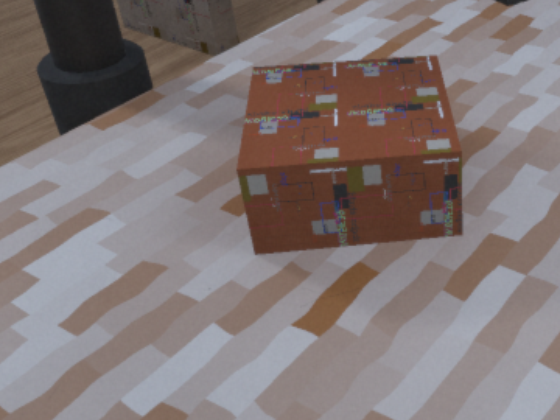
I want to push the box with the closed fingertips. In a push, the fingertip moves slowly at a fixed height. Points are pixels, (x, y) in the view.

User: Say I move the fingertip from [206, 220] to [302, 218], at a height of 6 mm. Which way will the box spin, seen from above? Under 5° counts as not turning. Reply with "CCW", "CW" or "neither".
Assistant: CCW
